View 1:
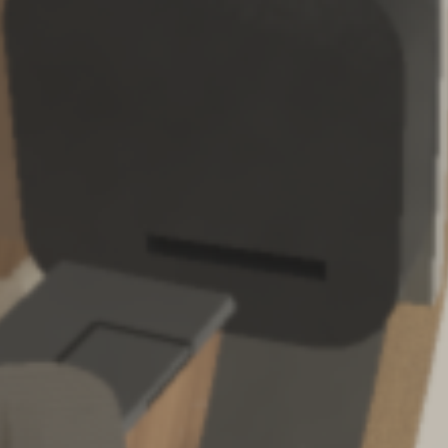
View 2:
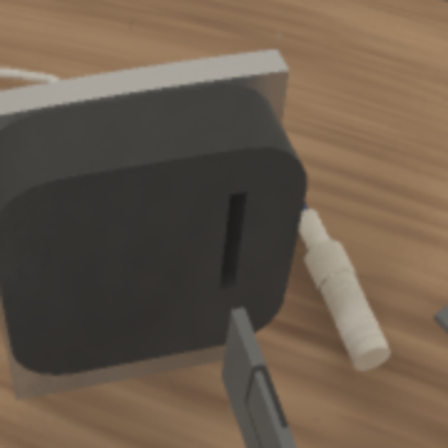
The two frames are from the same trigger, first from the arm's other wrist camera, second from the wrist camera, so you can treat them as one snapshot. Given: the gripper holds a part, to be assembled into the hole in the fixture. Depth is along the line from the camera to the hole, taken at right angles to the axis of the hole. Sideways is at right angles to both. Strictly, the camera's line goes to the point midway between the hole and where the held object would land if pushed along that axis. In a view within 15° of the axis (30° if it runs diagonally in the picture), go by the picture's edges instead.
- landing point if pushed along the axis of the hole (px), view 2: (204,267)

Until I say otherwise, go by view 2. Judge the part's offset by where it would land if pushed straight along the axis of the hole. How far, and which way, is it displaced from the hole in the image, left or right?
6 mm left
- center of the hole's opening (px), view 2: (232,243)
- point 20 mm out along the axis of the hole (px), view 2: (269,337)
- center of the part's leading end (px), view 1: (146,284)
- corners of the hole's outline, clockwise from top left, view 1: (145,233), (325,261), (325,280), (146,252)
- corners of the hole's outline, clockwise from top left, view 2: (230,194), (247,191), (234,286), (219,289)
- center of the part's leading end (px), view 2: (231,343)

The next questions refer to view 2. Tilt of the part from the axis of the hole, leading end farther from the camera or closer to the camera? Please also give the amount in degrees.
closer, 8 degrees
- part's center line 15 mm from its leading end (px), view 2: (261,425)
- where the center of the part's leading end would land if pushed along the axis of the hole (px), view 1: (195,220)
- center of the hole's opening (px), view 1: (233,257)
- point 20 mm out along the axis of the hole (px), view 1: (176,339)

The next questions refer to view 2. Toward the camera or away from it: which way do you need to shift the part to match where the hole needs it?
Toward

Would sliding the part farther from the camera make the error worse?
Yes

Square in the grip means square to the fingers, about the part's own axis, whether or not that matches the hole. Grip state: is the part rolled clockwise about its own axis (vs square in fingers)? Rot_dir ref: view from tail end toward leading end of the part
no

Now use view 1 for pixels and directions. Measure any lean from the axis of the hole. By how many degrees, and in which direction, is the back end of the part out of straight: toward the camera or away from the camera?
6°, away from the camera

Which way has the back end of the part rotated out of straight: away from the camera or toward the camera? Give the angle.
Away from the camera, 6°

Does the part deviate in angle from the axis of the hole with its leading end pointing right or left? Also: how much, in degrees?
right, 4 degrees

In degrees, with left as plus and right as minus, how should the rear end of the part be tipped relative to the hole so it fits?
-4°
